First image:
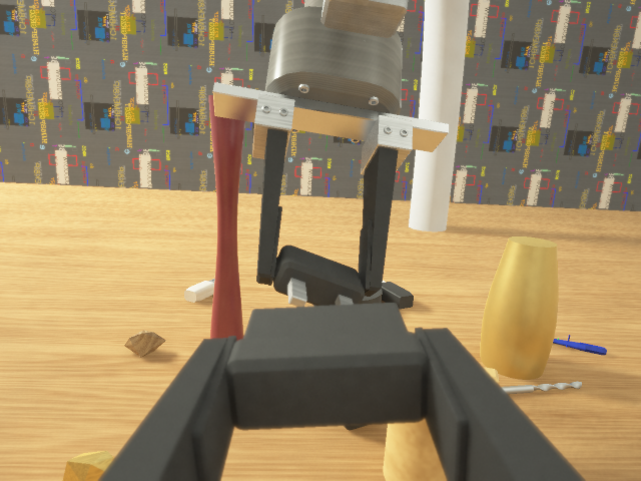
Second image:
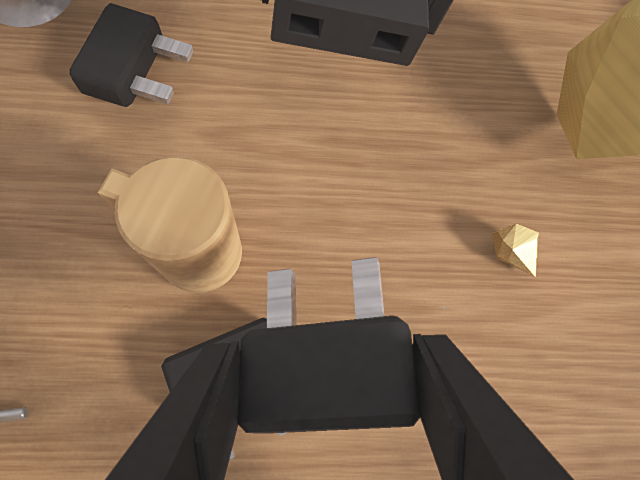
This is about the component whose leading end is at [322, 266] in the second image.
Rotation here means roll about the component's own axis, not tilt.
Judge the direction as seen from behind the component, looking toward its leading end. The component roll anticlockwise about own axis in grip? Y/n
yes

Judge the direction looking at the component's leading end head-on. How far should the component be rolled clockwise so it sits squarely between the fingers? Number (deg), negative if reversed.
-14
